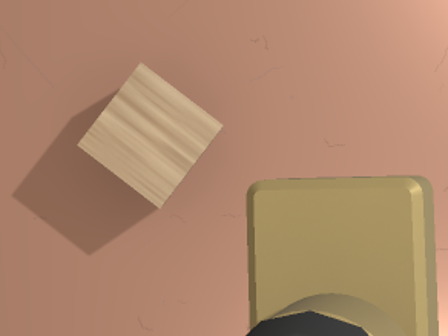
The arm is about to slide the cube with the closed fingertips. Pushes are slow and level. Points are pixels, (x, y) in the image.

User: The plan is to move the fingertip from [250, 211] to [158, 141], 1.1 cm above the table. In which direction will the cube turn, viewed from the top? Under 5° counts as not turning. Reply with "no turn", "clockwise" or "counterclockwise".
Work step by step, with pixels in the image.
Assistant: In the image, it goes mostly left.
The center of mass is at [152, 137].
The push's line passes through the center of mass.
Pushing left, through the center of mass, slides it with almost no turn.
Answer: no turn
